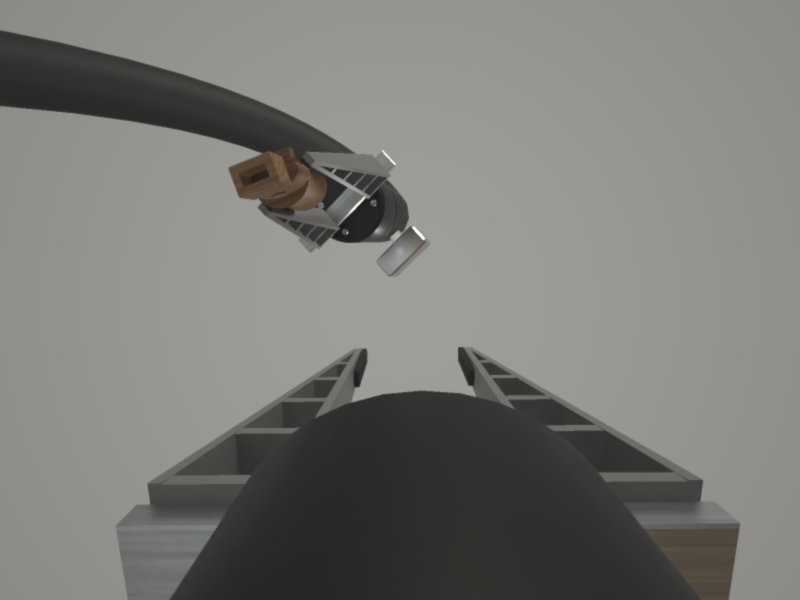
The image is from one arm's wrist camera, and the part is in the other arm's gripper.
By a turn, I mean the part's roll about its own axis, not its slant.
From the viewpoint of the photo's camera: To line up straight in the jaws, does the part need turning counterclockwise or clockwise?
Counterclockwise
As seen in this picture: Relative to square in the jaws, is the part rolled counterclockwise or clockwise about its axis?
Clockwise
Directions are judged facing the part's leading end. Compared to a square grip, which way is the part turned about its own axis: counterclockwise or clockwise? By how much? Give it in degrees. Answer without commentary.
Clockwise, 26 deg
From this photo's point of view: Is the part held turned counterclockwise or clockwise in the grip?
Clockwise
